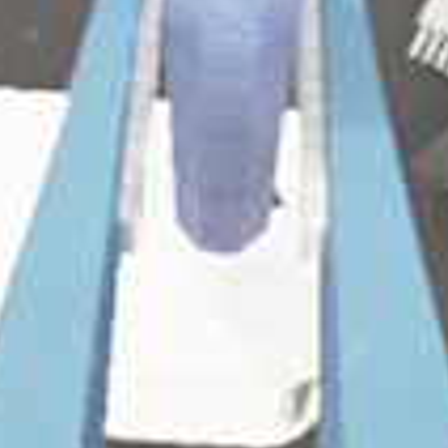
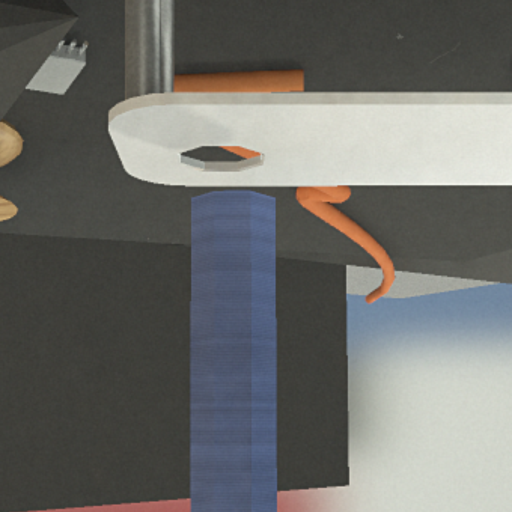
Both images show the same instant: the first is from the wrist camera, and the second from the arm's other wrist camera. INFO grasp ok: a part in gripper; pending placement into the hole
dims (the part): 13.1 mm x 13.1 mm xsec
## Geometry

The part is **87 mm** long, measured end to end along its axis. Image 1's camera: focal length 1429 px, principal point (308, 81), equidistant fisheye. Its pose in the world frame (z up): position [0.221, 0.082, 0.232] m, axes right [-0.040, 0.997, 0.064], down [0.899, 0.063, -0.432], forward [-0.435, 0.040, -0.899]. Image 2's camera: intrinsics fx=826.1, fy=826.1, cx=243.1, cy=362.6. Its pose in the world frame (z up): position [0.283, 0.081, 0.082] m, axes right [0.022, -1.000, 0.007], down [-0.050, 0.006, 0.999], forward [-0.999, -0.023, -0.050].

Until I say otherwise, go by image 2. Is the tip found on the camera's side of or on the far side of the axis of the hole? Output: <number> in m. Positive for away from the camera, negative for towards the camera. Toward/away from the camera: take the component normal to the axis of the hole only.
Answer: -0.0027

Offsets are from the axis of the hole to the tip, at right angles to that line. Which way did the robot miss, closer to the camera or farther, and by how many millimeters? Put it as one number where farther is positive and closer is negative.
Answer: -2.7 mm

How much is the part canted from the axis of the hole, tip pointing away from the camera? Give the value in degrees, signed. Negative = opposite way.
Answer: 2

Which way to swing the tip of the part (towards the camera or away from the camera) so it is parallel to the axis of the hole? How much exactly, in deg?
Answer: Towards, 2 deg

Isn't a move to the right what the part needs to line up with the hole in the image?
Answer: No

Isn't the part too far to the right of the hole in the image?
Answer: Yes

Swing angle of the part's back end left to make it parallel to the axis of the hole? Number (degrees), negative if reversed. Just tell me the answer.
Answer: 0
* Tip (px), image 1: (222, 208)
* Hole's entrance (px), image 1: (237, 211)
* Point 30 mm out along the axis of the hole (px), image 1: (241, 124)
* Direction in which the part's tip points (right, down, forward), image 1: [-0.07, 0.41, 0.91]
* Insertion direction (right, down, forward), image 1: [-0.06, 0.43, 0.90]
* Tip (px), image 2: (233, 202)
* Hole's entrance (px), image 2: (220, 159)
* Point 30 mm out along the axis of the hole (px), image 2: (221, 343)
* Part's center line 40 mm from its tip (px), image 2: (233, 455)
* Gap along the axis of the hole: 0.0077 m
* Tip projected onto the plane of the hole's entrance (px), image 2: (233, 154)
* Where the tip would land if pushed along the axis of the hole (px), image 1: (222, 228)

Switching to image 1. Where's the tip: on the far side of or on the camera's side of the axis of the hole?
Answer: Camera's side

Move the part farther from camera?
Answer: Yes
